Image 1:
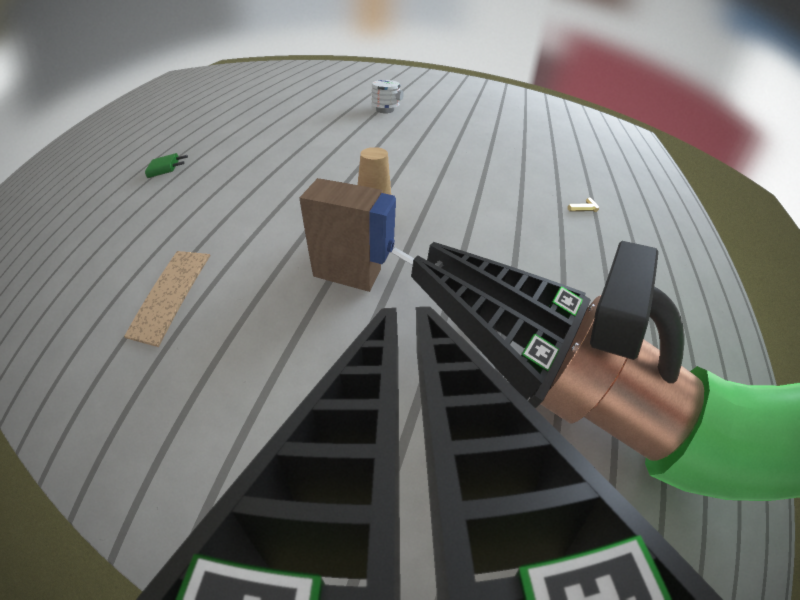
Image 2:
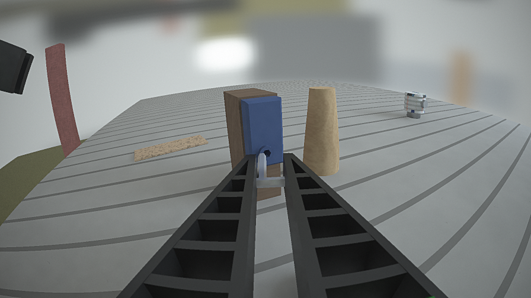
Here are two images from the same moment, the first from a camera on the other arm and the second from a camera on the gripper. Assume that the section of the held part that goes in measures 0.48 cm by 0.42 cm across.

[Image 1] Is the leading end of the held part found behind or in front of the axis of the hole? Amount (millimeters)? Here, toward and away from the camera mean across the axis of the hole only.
2.7 mm in front
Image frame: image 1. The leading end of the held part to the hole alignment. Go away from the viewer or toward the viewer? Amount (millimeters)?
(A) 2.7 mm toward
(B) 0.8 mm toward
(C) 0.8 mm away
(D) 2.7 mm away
D
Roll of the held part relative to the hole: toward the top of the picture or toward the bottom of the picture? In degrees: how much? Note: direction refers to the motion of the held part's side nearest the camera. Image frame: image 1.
Can't tell exactly from this view: somewhere between 29° up and 5° down. I'd look again from closer, or from another side.
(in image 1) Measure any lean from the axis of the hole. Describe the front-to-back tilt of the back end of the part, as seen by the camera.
Leaning toward the camera
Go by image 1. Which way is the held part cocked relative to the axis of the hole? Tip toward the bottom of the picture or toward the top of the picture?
up
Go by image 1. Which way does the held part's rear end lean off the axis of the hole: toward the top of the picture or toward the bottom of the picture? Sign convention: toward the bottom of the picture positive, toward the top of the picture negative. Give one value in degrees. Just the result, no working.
15
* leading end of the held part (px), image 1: [393, 250]
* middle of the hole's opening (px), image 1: [392, 245]
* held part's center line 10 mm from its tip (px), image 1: [405, 257]
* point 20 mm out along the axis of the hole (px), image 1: [421, 252]
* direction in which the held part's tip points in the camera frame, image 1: [-0.79, -0.51, 0.35]
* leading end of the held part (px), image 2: [262, 156]
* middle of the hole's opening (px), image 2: [266, 153]
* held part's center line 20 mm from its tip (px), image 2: [261, 172]
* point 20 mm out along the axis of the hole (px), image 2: [280, 166]
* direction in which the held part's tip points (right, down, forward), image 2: [-0.01, -0.37, 0.93]
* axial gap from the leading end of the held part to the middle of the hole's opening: 2.0 mm
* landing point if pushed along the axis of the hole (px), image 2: [260, 155]
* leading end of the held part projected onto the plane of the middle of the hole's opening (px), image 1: [390, 249]
